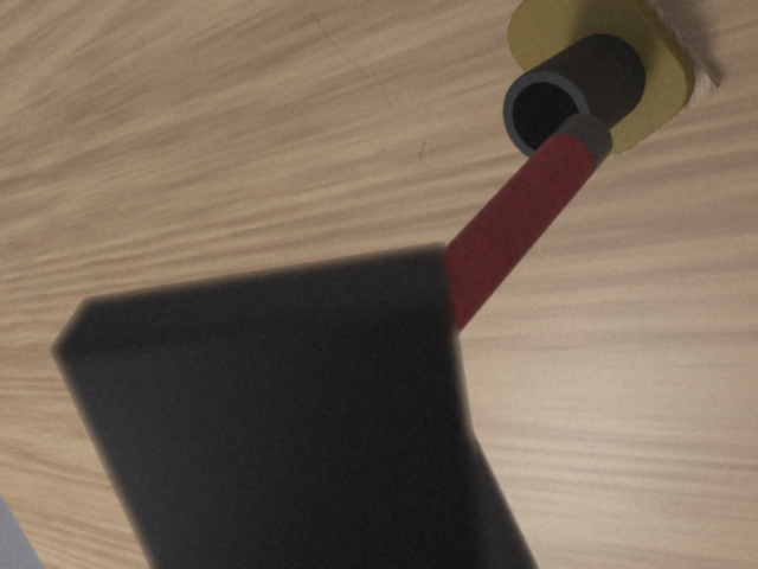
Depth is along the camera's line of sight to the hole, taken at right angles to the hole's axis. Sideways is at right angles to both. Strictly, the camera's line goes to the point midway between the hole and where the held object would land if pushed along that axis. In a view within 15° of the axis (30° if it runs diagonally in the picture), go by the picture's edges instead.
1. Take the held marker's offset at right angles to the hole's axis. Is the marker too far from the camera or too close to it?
Too close to the camera, by 13 mm.
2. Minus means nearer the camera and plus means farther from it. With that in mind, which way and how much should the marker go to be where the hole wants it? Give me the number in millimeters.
+13 mm
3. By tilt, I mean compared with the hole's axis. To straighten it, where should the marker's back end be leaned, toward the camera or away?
It should be leaned toward the camera.
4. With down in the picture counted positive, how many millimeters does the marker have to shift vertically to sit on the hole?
-10 mm
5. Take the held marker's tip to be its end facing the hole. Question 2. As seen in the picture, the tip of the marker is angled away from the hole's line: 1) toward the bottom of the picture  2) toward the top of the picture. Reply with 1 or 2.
2
